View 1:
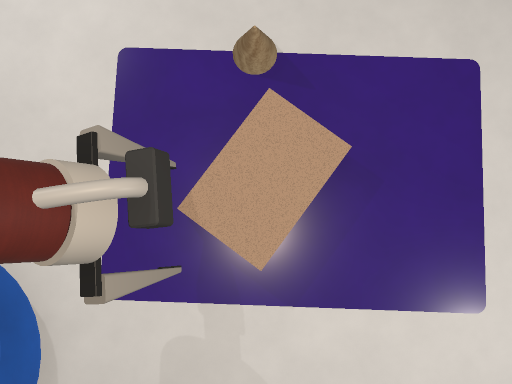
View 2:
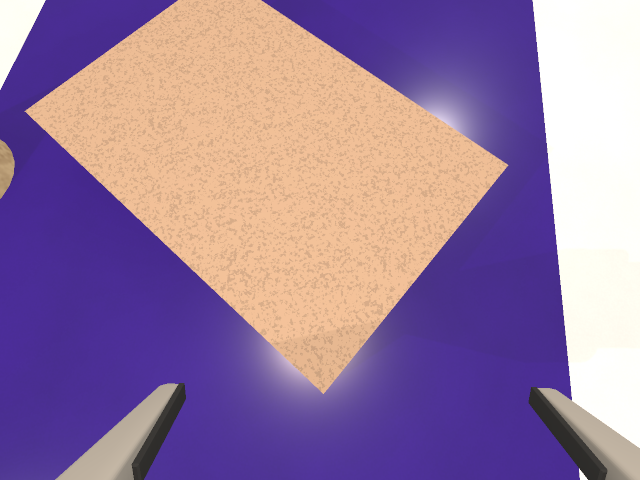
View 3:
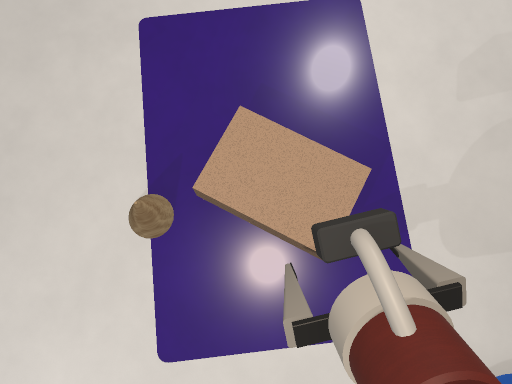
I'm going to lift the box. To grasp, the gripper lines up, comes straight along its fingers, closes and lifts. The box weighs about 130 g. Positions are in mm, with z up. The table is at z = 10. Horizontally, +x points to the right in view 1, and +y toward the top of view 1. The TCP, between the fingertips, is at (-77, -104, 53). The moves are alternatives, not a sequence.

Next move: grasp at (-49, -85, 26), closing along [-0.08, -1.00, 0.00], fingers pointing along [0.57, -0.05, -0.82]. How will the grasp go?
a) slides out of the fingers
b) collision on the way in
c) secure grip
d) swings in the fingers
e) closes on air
a

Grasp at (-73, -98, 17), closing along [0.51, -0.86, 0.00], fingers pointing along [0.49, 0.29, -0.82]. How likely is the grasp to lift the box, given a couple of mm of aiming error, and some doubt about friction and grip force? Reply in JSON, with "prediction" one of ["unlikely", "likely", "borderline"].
{"prediction": "unlikely"}

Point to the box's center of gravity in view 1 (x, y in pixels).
(264, 179)

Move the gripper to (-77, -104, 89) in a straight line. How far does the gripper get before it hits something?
All the way
